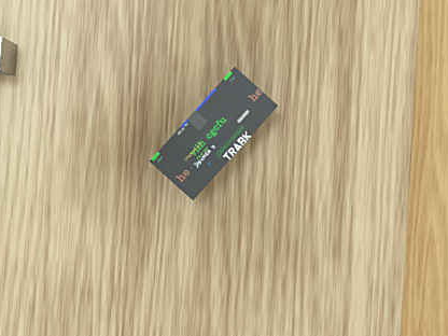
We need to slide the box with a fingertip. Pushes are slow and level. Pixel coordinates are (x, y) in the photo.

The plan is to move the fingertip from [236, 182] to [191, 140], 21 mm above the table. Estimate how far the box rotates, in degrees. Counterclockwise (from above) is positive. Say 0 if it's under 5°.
-35
